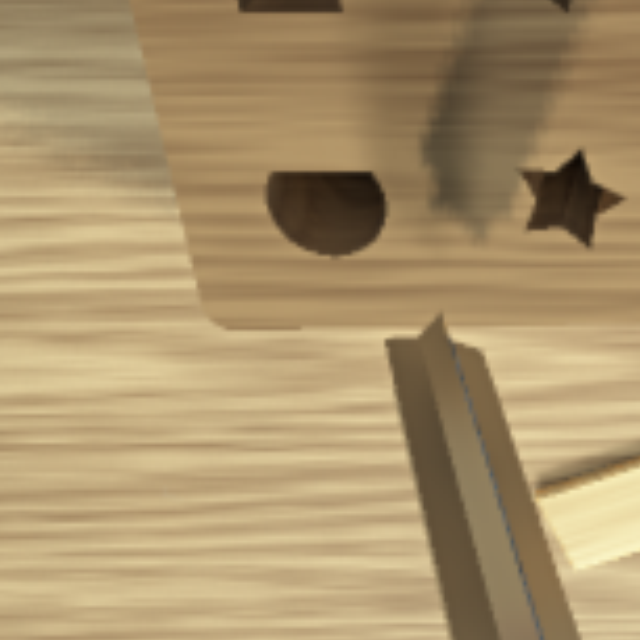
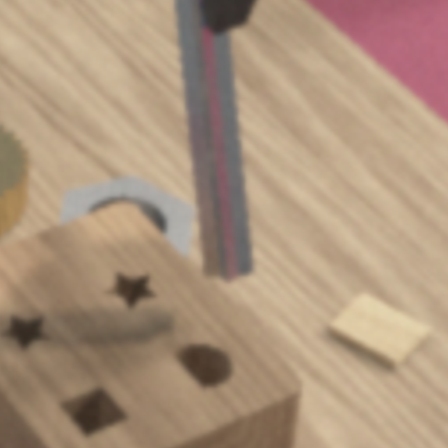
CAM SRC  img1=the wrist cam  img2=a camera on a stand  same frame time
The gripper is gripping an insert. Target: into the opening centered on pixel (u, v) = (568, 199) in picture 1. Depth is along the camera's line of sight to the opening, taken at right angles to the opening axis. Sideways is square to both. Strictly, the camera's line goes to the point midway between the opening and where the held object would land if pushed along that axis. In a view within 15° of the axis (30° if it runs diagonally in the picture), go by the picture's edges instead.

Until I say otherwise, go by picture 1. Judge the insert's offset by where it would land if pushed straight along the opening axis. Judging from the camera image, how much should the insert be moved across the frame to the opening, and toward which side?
9 mm toward the right

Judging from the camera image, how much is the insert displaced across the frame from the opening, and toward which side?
9 mm toward the left

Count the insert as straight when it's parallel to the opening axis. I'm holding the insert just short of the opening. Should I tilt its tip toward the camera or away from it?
Toward the camera.

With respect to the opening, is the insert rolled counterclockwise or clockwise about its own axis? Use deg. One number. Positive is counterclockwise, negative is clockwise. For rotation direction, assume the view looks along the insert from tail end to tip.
0

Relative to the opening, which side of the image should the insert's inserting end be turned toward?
Right

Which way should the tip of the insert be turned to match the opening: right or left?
Right

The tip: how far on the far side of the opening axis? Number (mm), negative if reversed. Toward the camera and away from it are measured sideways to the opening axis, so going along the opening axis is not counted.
19

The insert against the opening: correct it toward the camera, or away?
toward the camera
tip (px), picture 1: [430, 358]
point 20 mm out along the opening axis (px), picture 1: [546, 278]
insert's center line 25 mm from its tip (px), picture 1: [462, 473]
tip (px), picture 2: [229, 272]
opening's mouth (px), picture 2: [131, 289]
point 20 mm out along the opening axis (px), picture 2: [137, 218]
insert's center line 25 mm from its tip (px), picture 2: [218, 165]
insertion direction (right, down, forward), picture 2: [-0.07, 0.85, 0.52]
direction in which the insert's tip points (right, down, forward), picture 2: [0.11, 0.95, 0.29]
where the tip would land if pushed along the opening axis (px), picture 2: [225, 309]
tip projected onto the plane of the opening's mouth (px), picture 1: [447, 313]

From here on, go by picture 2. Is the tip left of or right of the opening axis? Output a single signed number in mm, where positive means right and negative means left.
21
